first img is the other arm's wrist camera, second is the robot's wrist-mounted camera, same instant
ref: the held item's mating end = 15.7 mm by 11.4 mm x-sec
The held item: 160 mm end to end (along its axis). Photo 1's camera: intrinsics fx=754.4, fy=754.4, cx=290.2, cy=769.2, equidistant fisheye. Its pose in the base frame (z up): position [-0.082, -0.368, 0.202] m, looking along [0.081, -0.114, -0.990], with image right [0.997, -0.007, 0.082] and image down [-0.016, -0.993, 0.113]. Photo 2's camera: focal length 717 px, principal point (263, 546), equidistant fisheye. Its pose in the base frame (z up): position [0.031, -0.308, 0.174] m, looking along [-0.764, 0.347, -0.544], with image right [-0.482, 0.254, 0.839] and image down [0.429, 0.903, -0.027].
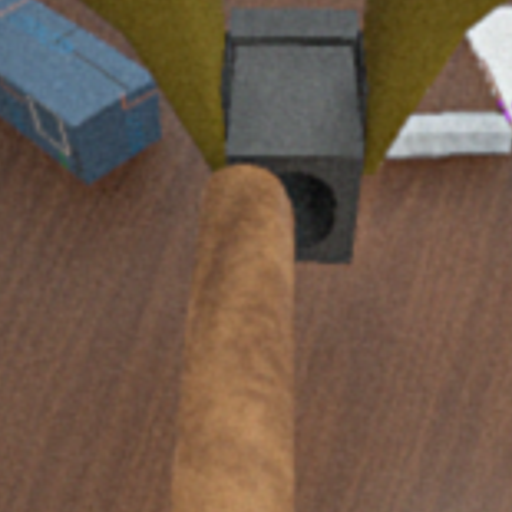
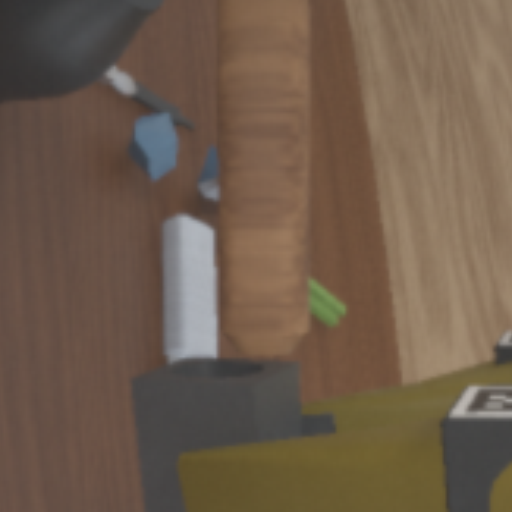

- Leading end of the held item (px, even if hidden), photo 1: (249, 190)
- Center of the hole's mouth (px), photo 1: (293, 212)
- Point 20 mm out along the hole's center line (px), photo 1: (294, 301)
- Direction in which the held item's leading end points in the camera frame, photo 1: [0.00, -0.99, 0.16]
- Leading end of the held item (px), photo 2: (264, 351)
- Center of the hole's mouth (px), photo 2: (216, 369)
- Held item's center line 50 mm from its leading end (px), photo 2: (262, 73)
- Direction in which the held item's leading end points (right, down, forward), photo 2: [0.01, 0.89, 0.46]
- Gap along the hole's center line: 0.22 cm
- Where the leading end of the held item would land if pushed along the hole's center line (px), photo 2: (265, 363)
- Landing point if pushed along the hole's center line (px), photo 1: (249, 182)

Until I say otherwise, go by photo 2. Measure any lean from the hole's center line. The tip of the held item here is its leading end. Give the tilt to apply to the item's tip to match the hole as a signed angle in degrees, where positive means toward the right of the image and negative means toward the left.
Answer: +2°

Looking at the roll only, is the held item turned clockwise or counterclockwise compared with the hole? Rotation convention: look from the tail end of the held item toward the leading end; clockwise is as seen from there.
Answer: Counterclockwise

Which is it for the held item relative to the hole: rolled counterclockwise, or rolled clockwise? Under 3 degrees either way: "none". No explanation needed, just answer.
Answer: Counterclockwise

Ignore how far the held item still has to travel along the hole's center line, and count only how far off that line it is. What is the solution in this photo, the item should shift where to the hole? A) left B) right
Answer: A

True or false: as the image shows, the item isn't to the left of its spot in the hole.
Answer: True

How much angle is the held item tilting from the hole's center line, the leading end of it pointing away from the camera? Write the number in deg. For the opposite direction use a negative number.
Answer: 1

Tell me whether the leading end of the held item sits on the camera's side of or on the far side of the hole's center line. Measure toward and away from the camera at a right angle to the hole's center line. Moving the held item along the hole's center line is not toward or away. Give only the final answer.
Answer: Far side

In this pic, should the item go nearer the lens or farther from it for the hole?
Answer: Nearer

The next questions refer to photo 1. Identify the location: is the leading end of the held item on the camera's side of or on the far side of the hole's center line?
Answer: Camera's side
